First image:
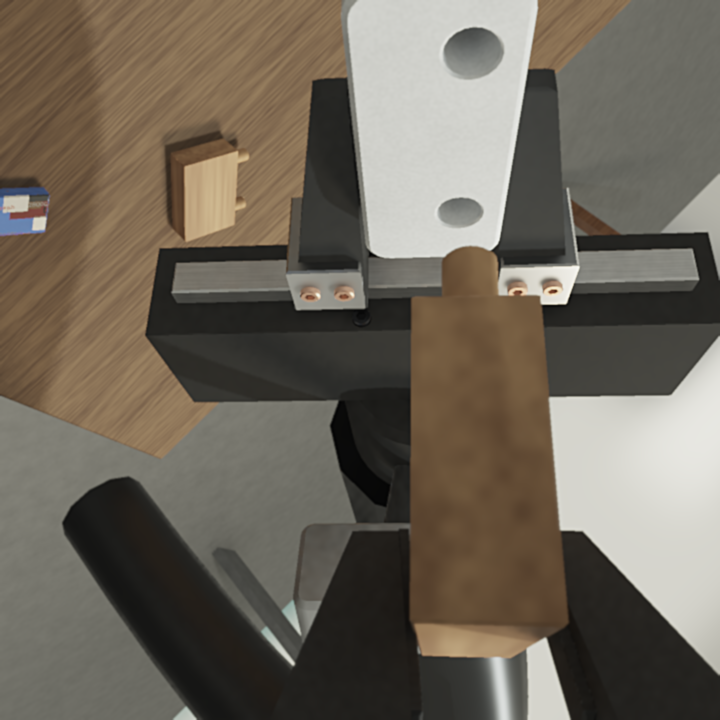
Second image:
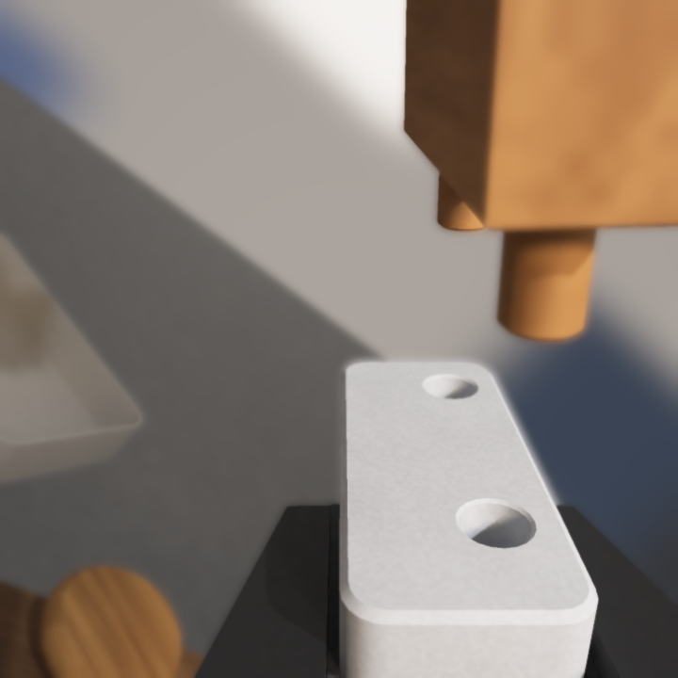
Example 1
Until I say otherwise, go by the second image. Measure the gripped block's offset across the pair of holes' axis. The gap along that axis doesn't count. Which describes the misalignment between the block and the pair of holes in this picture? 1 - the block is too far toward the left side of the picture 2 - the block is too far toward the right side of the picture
2
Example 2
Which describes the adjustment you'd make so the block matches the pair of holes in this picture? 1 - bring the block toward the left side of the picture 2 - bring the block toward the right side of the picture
1
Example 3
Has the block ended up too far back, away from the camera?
No
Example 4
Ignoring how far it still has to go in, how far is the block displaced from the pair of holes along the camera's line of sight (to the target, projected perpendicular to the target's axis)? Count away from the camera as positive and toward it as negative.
-9.2 mm
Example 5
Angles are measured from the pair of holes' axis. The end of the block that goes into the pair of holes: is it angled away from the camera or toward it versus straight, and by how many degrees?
Away from the camera, 2°
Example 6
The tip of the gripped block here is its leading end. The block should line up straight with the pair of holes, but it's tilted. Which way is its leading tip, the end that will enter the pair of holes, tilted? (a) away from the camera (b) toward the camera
a
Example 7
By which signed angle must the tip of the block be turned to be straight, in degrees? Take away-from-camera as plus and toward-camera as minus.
-2°
